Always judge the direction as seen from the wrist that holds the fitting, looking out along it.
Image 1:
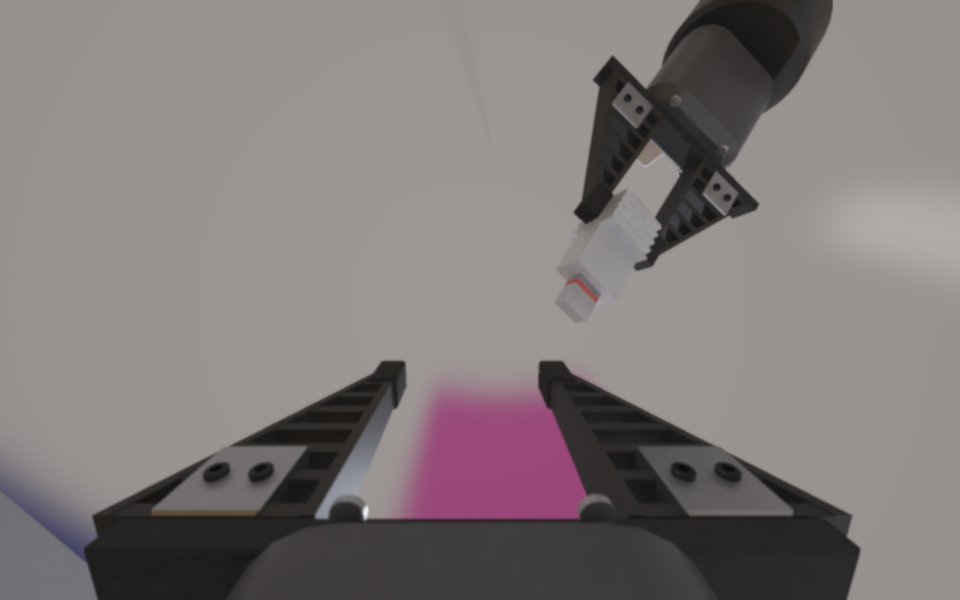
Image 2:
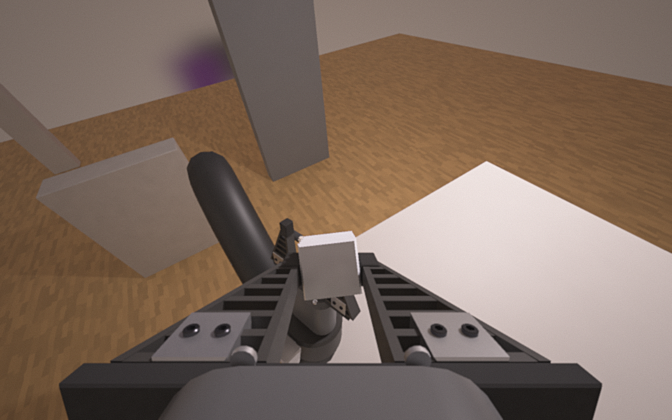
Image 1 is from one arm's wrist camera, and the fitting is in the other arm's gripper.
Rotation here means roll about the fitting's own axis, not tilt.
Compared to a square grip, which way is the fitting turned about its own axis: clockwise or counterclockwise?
Counterclockwise
